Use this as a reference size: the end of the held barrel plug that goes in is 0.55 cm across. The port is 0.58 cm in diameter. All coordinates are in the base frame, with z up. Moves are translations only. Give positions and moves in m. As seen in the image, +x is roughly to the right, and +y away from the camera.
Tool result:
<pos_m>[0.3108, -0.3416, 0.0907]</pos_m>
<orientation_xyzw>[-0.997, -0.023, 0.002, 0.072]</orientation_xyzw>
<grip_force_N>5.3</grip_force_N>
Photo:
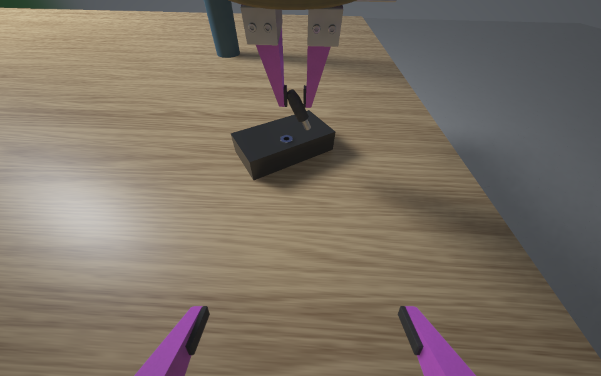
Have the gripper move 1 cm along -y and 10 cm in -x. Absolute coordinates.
[0.2108, -0.3516, 0.0907]

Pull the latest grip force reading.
5.3 N
